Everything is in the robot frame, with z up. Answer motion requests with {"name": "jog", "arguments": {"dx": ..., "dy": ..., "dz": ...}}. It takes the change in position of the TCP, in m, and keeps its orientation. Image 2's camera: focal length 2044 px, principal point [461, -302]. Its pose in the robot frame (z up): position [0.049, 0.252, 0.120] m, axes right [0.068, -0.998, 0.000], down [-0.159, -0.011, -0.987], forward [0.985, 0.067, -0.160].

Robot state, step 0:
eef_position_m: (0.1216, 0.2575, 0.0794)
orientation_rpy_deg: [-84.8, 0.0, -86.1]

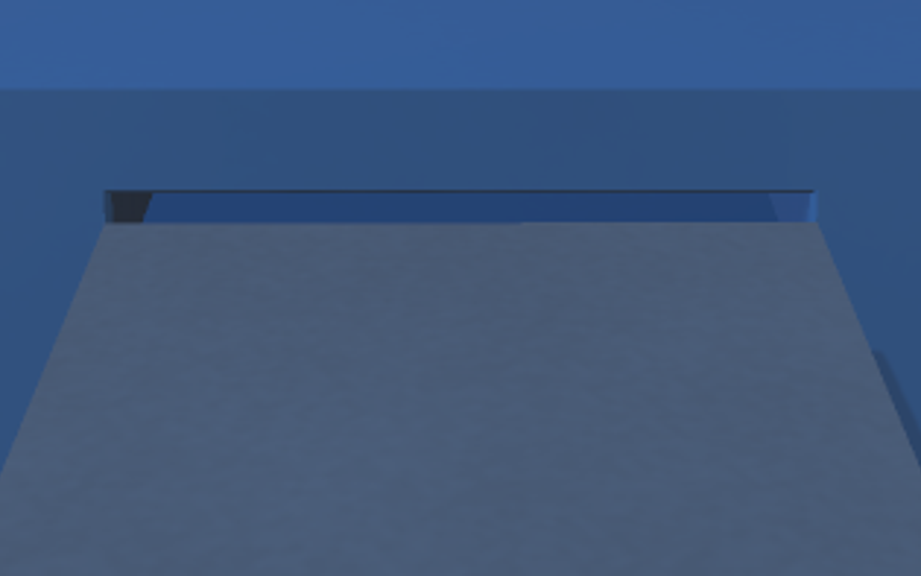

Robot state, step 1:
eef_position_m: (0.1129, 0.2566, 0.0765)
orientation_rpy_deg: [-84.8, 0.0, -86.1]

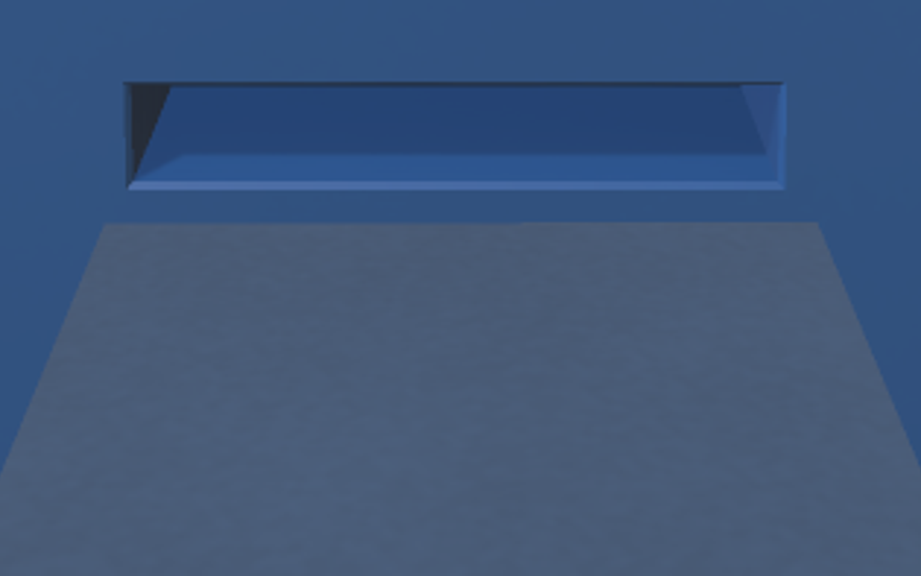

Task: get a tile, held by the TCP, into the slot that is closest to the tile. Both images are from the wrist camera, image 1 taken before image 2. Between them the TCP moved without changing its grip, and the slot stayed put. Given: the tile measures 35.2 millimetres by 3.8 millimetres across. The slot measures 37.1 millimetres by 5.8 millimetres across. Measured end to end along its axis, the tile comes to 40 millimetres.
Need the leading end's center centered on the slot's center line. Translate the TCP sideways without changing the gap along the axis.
{"name": "jog", "arguments": {"dx": 0.0000, "dy": 0.0003, "dz": 0.0002}}
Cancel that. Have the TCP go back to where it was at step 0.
{"name": "jog", "arguments": {"dx": 0.0087, "dy": 0.0009, "dz": 0.0029}}
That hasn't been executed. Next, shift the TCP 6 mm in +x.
{"name": "jog", "arguments": {"dx": 0.0060, "dy": 0.0000, "dz": 0.0000}}
